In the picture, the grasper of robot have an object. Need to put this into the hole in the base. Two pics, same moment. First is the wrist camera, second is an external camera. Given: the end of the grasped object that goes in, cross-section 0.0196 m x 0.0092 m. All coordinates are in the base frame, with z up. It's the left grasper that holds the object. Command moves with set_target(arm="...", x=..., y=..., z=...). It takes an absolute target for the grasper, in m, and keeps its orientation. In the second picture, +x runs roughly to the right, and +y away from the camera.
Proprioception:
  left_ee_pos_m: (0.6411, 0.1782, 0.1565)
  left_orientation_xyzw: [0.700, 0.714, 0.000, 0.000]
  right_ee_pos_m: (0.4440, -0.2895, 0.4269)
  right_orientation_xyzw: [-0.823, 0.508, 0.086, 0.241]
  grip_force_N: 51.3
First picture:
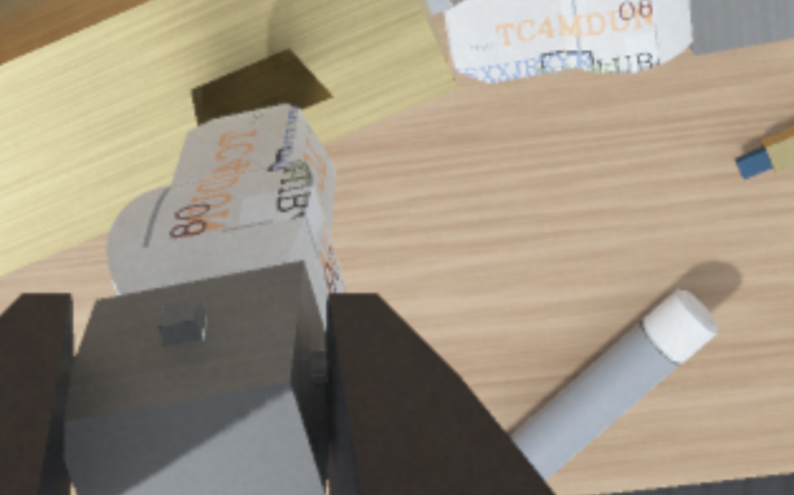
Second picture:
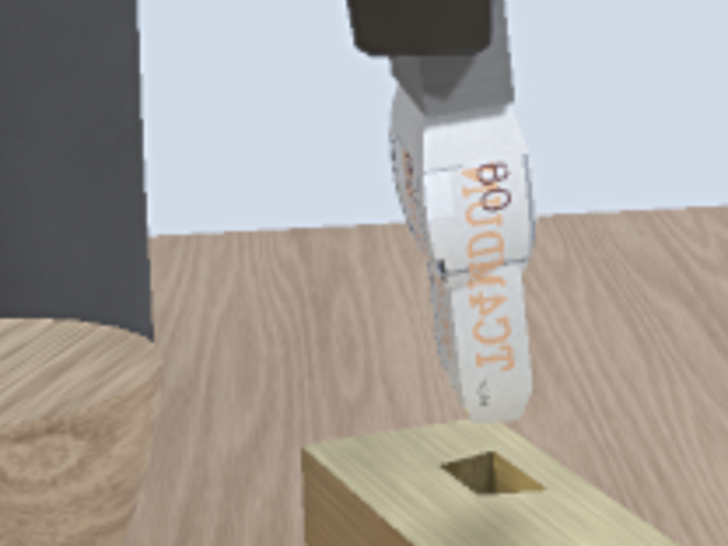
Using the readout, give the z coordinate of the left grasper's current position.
0.1565
